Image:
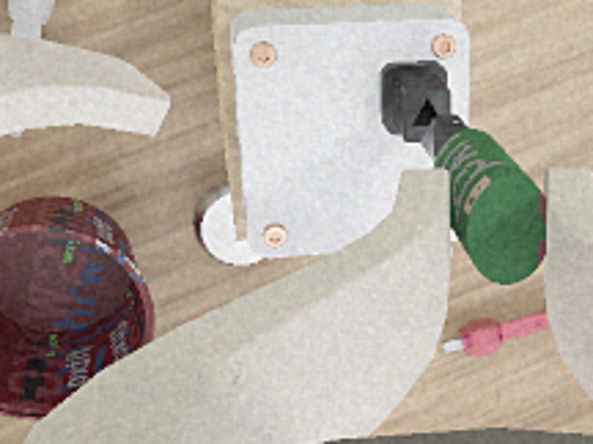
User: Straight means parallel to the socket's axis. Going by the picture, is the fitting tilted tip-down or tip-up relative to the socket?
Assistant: tip-down
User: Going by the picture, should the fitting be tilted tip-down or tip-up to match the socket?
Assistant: tip-up
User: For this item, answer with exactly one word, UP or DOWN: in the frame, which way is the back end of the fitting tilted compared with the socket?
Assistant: UP
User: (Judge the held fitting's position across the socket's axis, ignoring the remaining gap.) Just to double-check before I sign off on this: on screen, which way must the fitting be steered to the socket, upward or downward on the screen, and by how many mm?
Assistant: Upward, 1.3 mm
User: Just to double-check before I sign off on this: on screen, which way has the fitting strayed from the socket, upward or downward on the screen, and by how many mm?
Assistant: Downward, 1.3 mm
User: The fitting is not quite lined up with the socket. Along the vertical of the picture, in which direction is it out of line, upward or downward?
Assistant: Downward
